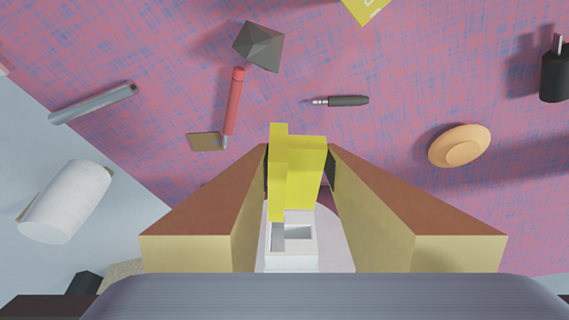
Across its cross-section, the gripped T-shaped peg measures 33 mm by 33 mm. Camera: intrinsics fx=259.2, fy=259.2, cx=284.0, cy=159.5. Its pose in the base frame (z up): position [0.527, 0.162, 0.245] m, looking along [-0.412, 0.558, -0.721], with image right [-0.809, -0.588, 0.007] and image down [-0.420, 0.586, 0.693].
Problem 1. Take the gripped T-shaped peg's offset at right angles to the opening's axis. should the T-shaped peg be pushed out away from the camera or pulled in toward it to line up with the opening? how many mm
pulled in toward the camera, 3.5 mm
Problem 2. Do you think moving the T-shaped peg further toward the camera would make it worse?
No
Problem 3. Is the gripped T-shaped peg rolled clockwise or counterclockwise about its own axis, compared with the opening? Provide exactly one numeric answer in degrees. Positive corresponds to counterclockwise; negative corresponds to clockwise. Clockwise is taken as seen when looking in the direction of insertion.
-0.4
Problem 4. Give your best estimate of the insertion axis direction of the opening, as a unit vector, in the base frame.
[-0.59, 0.81, 0.00]
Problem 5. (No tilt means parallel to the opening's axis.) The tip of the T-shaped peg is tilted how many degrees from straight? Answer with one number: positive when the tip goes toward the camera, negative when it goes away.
-2.5°
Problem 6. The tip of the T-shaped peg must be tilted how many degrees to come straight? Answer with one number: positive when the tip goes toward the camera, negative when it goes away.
+2.5°
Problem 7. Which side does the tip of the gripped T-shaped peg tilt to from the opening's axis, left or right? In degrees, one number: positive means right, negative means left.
-2.8
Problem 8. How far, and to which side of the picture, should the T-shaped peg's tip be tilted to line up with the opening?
2.8° to the right
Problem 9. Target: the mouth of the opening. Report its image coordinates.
(290, 231)
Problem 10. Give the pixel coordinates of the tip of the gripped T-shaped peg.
(291, 202)
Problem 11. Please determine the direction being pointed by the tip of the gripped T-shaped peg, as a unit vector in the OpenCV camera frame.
[-0.05, 0.69, 0.72]
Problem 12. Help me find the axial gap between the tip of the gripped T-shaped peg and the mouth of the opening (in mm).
35.0
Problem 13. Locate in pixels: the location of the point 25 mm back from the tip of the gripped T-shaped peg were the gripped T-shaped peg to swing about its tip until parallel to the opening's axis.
(291, 180)
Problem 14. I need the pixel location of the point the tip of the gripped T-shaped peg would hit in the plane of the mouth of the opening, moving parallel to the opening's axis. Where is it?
(290, 228)
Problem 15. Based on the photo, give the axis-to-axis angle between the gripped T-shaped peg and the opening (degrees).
3.8
